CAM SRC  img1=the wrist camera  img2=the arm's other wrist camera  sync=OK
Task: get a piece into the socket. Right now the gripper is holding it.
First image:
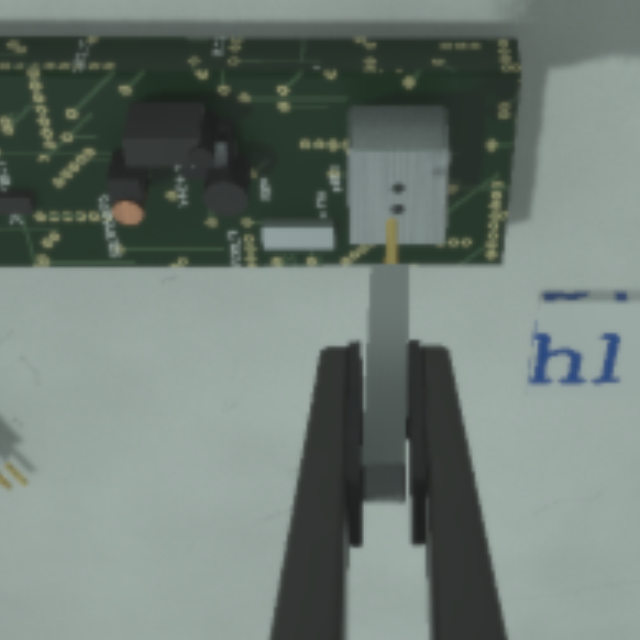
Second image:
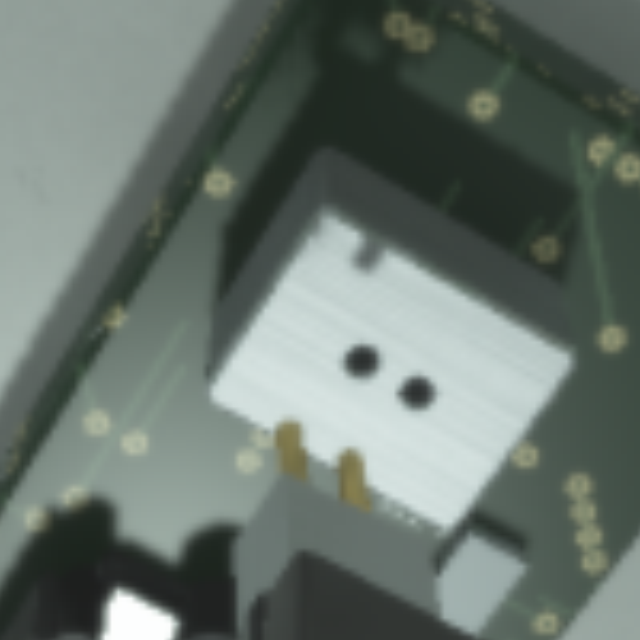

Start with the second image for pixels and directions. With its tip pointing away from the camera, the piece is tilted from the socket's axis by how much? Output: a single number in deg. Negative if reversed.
-4.9

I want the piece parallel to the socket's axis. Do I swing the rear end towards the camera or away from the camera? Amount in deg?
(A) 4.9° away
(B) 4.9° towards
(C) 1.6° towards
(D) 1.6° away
B

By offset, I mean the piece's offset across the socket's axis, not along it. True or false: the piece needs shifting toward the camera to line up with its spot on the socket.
False

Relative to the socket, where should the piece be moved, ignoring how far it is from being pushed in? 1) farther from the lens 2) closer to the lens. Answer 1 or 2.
1

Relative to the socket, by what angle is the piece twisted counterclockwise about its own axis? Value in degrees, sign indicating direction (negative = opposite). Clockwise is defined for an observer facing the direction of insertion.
0.6

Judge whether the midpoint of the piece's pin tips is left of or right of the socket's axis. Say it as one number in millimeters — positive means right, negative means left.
-3.7
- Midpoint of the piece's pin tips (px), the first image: (392, 231)
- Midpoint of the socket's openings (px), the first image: (398, 200)
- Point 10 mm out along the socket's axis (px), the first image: (399, 251)
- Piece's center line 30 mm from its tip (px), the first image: (385, 438)
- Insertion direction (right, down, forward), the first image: [-0.03, -0.71, 0.70]
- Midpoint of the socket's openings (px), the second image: (390, 378)
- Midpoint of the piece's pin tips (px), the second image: (319, 446)
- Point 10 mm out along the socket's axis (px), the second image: (394, 462)
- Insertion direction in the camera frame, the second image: [0.00, -0.54, 0.84]
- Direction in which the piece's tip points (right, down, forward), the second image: [-0.07, -0.60, 0.79]
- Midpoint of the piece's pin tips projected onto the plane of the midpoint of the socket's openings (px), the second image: (320, 357)
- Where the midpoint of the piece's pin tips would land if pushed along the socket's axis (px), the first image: (391, 177)
